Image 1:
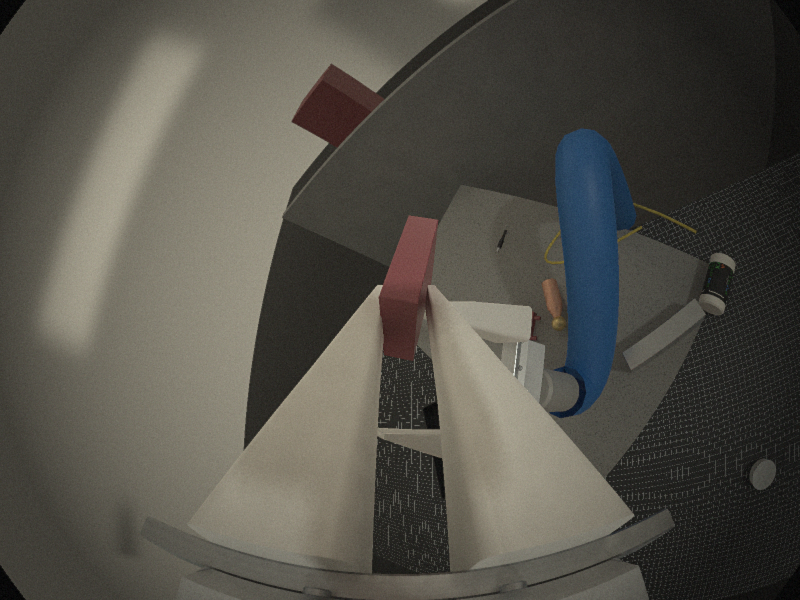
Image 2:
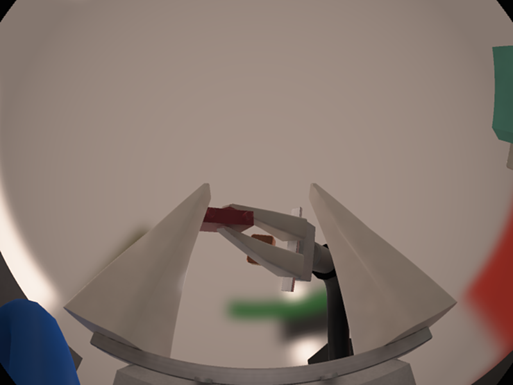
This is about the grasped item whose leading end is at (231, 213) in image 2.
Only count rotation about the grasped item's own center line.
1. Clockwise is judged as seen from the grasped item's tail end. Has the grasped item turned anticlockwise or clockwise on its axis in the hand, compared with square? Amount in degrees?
13° clockwise
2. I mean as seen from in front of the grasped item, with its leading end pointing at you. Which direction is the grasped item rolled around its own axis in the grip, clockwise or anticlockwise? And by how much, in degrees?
13° anticlockwise
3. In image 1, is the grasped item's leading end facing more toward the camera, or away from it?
Away
